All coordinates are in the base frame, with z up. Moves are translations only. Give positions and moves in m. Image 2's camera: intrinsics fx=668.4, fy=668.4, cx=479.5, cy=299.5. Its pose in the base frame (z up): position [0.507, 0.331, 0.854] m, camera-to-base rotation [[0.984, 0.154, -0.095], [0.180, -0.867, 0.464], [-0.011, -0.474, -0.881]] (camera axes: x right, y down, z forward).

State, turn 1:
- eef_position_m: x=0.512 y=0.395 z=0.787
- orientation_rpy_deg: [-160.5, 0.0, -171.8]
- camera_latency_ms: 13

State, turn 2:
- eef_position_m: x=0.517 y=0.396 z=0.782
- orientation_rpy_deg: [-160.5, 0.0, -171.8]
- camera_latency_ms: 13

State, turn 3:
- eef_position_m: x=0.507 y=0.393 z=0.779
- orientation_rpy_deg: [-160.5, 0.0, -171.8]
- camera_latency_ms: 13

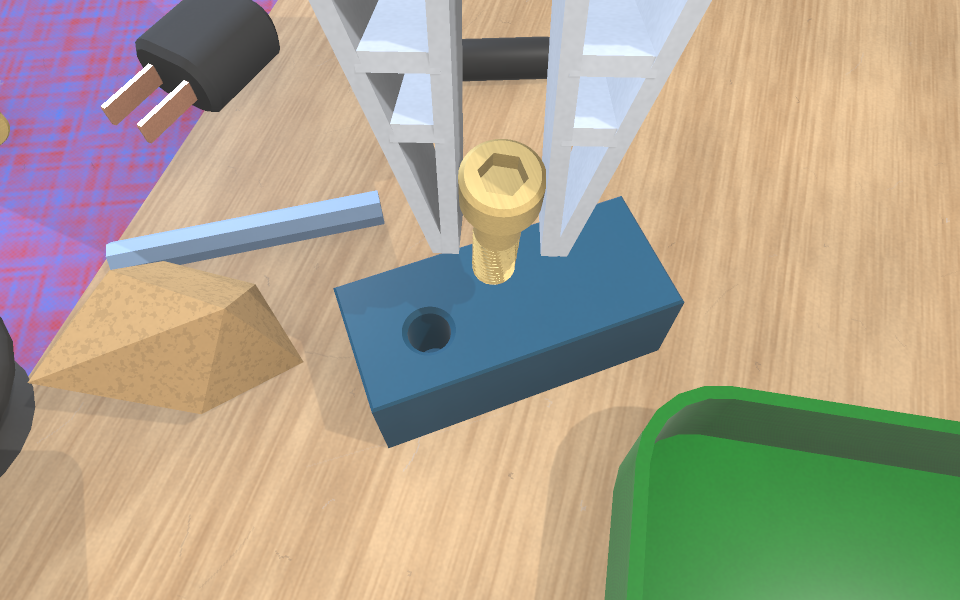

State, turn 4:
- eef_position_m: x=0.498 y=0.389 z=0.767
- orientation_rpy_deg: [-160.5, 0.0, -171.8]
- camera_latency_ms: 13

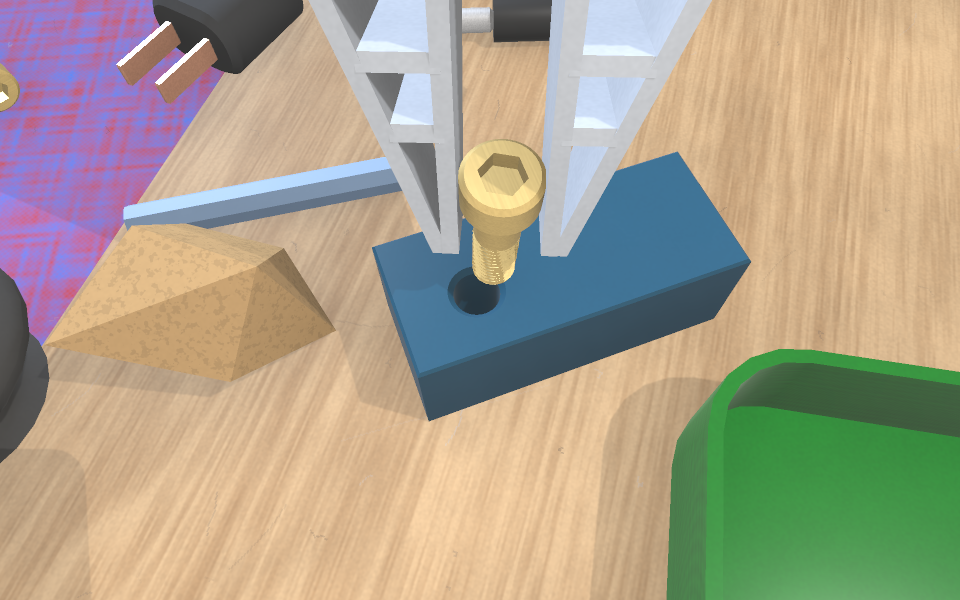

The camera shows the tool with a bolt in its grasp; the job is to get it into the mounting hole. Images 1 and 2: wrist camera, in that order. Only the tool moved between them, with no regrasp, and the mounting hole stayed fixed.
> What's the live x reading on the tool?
0.498 m
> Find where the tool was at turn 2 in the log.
x=0.517 y=0.396 z=0.782
